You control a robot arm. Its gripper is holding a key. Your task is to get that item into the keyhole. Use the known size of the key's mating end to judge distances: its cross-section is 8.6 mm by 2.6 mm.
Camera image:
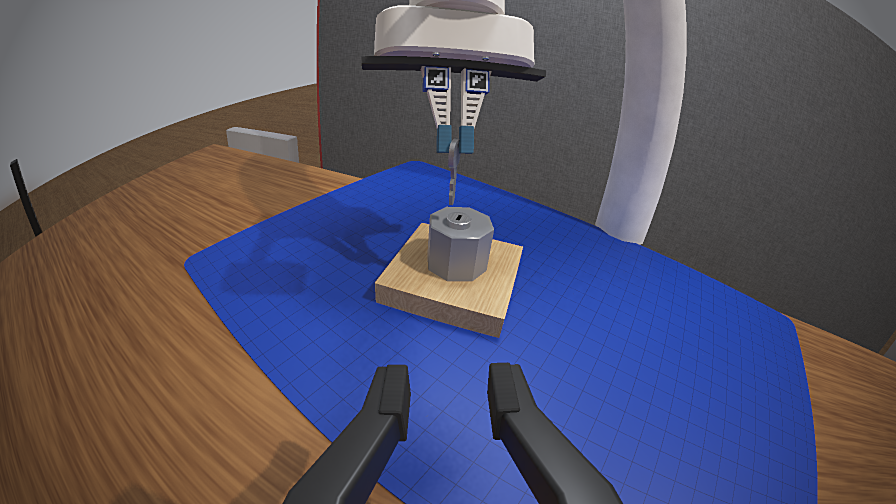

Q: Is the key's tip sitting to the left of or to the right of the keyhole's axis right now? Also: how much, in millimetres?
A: Left, 7.0 mm

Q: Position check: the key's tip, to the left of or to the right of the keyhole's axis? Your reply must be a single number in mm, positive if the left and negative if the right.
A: 7.0

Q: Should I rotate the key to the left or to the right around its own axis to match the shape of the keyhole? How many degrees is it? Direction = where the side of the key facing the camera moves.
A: Can't tell exactly from this view: somewhere between 34° left and 8° right. A closer look or another angle would help.

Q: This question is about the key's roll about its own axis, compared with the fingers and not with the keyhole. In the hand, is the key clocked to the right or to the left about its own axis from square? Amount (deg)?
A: Can't tell exactly from this view: somewhere between 53° left and 11° left. A closer look or another angle would help.

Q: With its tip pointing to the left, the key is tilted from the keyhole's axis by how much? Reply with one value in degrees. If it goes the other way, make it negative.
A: -1
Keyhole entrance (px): [459, 217]
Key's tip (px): [451, 204]
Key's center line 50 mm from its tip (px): [455, 141]
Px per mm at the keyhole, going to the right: 1.3
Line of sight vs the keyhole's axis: 61°
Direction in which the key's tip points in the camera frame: [-0.06, 0.83, 0.56]
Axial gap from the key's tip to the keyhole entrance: 10.5 mm
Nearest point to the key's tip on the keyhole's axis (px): [460, 205]
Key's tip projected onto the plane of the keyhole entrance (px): [450, 216]
